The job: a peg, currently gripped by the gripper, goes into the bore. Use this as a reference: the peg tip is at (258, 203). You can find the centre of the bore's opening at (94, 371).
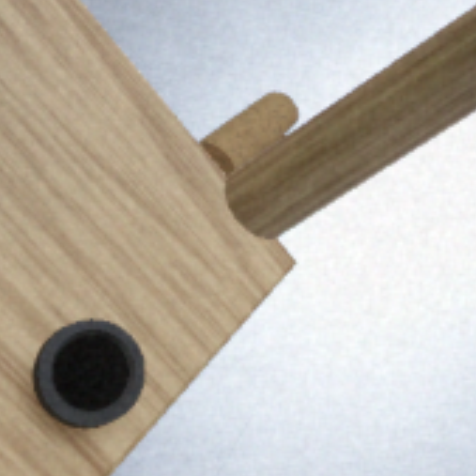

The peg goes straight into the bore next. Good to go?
No. Tilt the peg's back end 5° toward the bottom of the picture and 8° to the near side, pivoting on its leading end. Shift the peg 11.5 mm toward the bottom of the picture and 7.3 mm to the near side. Then push it straight in.
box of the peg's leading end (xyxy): [224, 168, 289, 239]
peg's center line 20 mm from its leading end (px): (362, 134)
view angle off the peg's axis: 51°
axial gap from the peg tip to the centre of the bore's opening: 38.7 mm
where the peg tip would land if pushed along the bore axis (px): (101, 285)
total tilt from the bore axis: 9°
